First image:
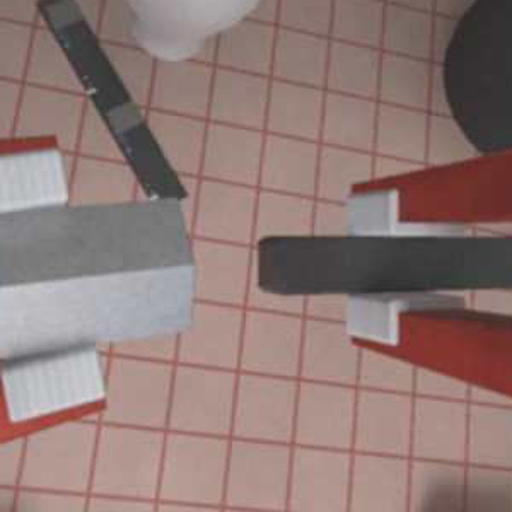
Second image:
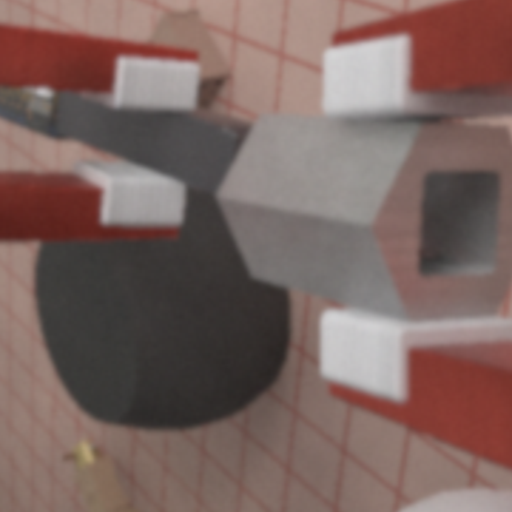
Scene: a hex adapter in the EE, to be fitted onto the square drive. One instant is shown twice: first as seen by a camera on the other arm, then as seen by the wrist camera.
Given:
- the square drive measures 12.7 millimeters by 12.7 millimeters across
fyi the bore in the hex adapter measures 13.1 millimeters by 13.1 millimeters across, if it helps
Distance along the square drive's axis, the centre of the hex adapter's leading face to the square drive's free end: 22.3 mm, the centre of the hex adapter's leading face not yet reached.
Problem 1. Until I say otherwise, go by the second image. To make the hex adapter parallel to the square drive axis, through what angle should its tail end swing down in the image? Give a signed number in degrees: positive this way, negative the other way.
+6
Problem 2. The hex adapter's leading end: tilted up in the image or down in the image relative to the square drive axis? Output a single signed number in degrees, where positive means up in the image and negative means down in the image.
-6
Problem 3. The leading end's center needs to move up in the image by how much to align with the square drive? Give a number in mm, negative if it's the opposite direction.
+2.7
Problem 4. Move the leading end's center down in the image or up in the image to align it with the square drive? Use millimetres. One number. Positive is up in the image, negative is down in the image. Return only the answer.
+2.7
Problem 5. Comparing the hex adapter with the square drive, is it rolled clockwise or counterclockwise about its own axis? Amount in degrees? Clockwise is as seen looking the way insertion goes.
Counterclockwise, 1°
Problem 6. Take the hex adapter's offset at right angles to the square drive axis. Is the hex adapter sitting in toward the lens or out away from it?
in
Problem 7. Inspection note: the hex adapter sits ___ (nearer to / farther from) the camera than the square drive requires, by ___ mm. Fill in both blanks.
Nearer to, 6.8 mm
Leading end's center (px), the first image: (175, 263)
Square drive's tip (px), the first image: (265, 265)
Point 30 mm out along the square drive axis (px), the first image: (129, 266)
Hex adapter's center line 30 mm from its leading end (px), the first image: (17, 281)
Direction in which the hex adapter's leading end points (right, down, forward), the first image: [0.95, -0.10, 0.29]
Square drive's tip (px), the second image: (254, 164)
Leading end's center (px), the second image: (293, 195)
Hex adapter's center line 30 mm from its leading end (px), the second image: (435, 219)
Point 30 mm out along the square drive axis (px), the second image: (364, 200)
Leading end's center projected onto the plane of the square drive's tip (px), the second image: (218, 168)
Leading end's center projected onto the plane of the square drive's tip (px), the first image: (279, 261)
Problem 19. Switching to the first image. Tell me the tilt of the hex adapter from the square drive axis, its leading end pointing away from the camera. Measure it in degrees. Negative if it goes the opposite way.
-1
